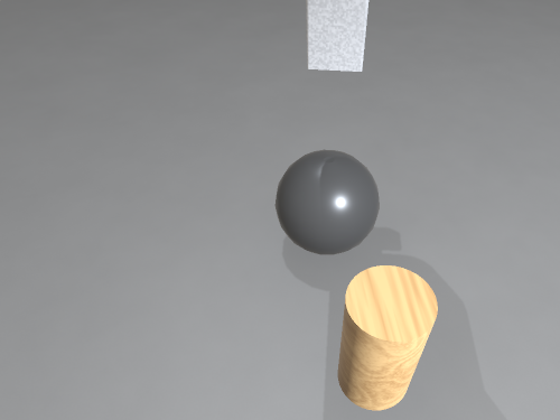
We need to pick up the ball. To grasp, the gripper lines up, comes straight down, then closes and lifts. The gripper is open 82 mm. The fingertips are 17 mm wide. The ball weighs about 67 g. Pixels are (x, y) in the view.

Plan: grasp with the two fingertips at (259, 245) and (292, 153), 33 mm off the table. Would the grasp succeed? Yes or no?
No
